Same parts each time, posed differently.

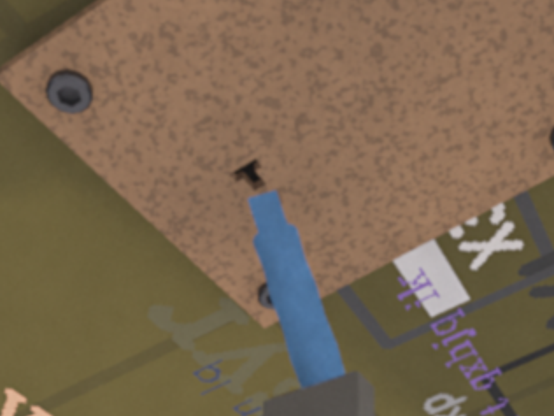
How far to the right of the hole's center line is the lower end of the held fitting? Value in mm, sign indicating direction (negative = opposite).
1.1

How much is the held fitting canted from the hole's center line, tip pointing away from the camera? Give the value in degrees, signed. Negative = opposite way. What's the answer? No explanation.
-17

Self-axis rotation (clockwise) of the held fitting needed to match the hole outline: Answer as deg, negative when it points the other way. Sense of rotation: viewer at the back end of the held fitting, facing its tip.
-23

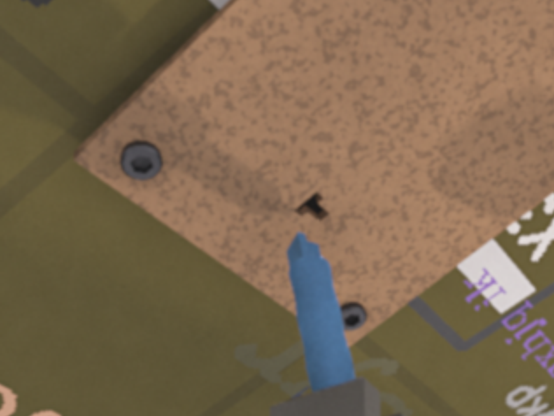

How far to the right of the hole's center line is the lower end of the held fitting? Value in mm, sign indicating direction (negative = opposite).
-2.8

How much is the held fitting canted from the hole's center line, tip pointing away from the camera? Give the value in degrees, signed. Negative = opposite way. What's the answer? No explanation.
-3

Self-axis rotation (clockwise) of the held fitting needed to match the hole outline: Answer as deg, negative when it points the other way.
23

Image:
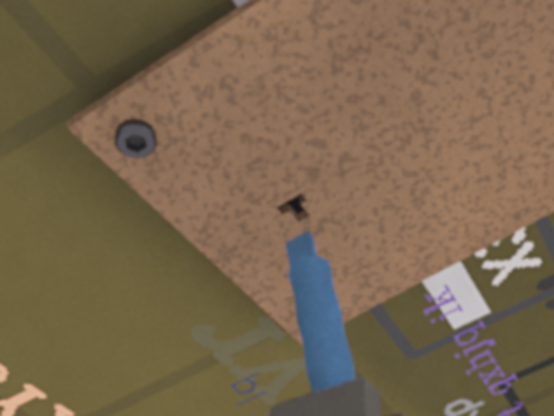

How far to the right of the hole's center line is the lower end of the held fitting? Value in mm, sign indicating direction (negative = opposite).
0.0

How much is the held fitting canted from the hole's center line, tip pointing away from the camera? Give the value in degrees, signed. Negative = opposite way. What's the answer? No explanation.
0

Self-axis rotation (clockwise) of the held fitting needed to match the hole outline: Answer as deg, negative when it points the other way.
0

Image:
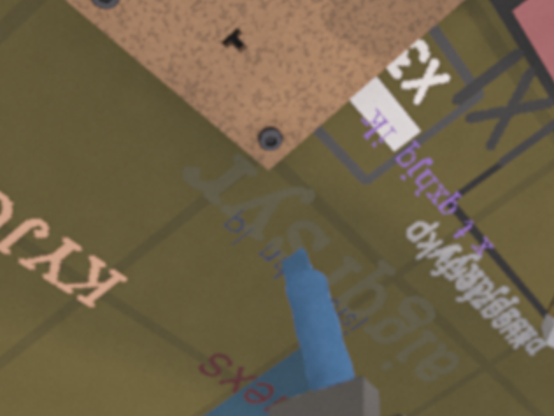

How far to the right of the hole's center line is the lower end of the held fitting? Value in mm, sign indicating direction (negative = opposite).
-1.0

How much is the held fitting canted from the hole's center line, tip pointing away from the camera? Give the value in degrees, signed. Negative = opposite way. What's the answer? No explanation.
3

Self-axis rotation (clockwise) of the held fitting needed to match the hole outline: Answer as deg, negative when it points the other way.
-1

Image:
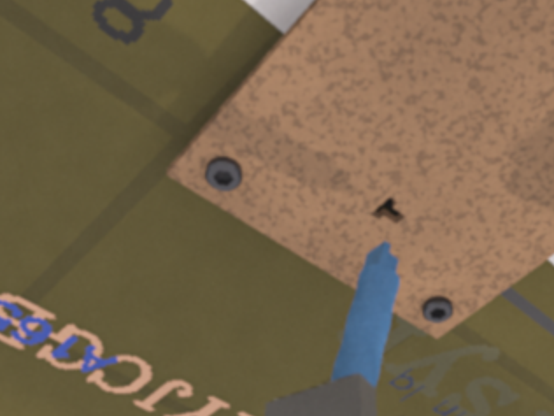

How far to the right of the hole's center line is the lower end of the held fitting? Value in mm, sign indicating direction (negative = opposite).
-1.1

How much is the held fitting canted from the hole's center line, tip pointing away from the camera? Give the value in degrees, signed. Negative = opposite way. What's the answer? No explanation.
2

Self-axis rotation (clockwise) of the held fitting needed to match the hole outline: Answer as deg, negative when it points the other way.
-1

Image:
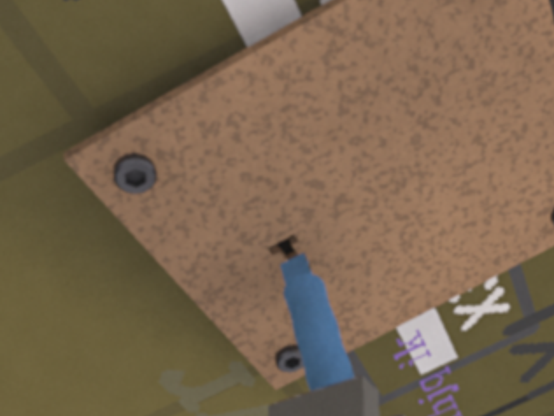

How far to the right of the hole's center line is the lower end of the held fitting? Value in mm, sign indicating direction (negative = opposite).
0.6

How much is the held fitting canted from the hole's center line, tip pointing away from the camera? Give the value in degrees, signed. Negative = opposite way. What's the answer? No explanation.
5

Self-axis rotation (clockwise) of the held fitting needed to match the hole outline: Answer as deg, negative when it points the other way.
-1

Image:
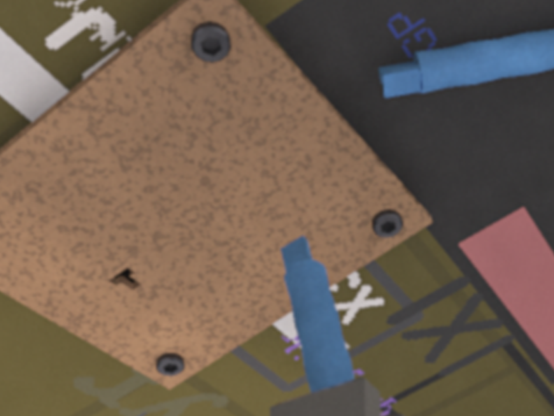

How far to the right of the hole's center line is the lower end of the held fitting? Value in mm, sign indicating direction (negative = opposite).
24.6

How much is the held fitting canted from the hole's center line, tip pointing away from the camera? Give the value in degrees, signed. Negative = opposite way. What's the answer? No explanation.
2

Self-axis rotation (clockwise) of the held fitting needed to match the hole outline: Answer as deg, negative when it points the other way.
-5

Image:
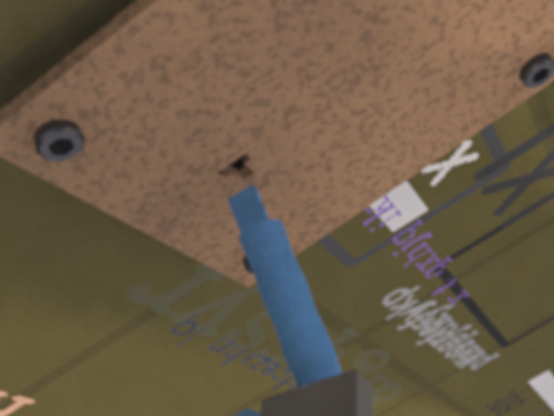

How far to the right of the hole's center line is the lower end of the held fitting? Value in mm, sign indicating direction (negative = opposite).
-0.6

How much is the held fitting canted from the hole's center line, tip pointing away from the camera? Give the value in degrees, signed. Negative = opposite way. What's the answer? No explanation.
-4

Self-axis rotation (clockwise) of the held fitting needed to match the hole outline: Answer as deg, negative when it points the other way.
-1
